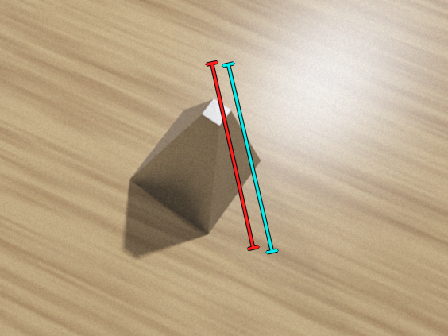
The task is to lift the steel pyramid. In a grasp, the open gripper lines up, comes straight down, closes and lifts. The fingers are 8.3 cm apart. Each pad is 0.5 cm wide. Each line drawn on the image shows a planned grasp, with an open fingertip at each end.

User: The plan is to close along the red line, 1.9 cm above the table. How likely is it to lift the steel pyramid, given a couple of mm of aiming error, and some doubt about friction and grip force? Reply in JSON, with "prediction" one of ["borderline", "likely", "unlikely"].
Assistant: {"prediction": "unlikely"}
